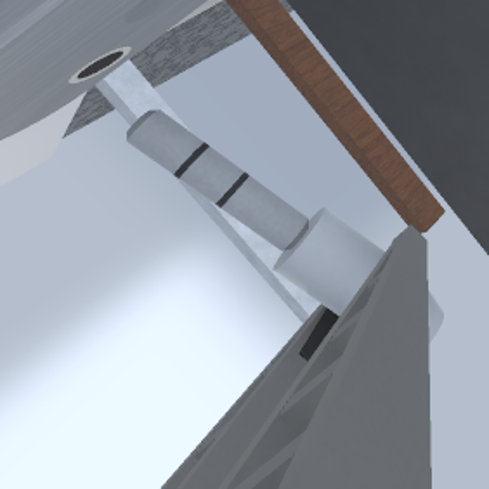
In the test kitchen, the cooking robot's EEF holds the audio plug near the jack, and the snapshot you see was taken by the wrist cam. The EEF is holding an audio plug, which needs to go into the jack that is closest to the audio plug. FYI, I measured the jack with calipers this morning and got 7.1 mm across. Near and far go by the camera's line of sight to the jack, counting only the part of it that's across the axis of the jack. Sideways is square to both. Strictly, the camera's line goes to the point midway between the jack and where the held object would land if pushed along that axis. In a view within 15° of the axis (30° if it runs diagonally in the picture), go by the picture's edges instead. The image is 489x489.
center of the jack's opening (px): (100, 64)
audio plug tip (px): (138, 121)
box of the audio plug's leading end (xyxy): [126, 110, 149, 133]
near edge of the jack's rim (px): (97, 60)
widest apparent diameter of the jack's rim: 53 px
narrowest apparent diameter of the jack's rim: 10 px
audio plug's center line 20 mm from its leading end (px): (248, 201)
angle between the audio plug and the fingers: 97°
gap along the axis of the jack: 10.4 mm
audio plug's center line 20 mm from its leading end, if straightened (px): (225, 222)
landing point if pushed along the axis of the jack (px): (90, 67)
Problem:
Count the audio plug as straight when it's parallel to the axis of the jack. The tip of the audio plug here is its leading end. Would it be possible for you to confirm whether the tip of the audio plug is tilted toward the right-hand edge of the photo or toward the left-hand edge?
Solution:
It is tilted toward the left-hand edge.
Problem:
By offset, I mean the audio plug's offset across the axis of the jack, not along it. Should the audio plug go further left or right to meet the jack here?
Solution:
right
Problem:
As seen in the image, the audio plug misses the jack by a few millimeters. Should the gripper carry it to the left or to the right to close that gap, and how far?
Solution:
To the right, 1.2 mm
